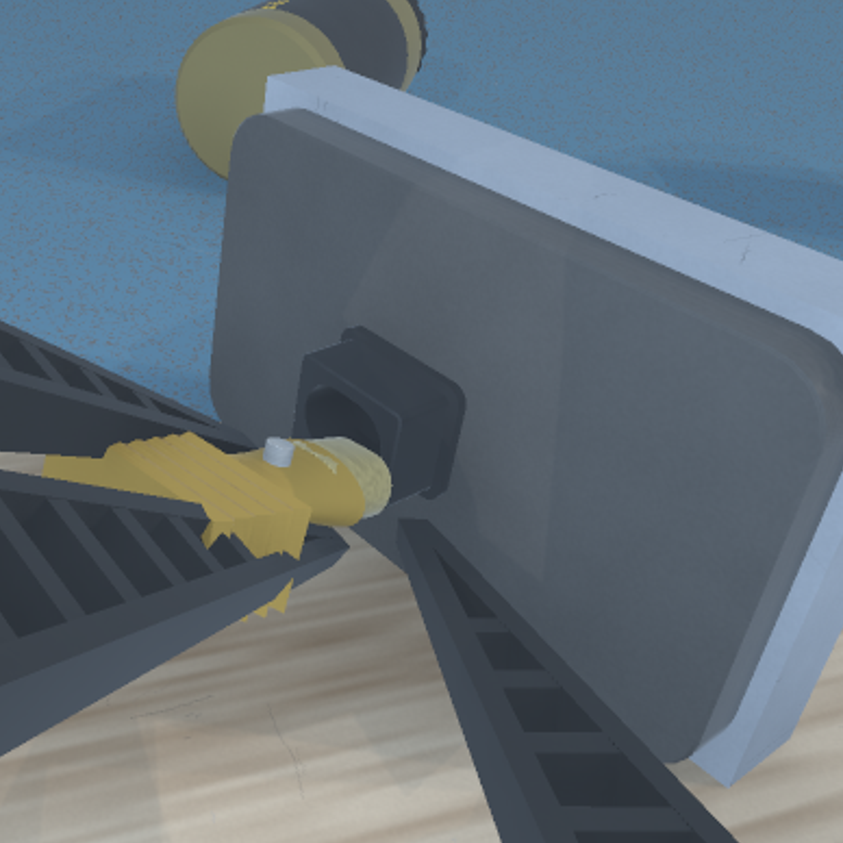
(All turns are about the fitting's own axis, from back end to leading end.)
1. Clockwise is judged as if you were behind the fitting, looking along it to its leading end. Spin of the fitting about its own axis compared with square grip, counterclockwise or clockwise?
counterclockwise

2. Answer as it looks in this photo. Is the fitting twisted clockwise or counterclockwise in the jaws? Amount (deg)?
counterclockwise, 19°

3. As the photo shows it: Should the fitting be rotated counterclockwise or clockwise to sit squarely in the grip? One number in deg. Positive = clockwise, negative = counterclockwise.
19
